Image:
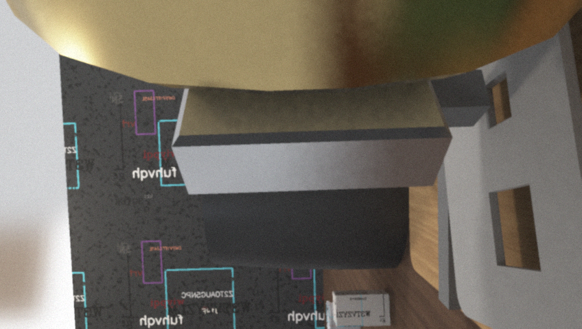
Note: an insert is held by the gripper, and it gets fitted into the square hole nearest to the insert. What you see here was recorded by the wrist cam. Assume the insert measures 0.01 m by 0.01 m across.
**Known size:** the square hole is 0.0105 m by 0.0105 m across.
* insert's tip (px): (477, 98)
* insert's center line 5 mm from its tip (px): (456, 99)
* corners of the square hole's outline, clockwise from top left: (483, 88), (505, 71), (510, 116), (488, 128)
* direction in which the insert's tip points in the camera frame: [1.00, -0.03, 0.00]
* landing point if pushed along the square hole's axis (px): (490, 98)
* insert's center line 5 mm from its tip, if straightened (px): (456, 99)
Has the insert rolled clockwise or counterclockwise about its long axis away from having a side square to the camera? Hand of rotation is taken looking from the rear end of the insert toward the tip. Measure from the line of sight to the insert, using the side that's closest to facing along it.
counterclockwise
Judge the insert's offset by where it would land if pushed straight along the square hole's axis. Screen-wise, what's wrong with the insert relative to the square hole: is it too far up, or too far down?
It's too far up on the screen.
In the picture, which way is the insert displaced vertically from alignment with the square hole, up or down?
Up
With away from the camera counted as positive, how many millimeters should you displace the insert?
-3 mm
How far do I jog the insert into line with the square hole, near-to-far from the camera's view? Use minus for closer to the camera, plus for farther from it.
-3 mm
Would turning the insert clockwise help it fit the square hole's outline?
Yes.
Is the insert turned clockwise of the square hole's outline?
No.
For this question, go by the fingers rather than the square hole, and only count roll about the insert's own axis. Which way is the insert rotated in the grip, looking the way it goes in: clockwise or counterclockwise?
clockwise
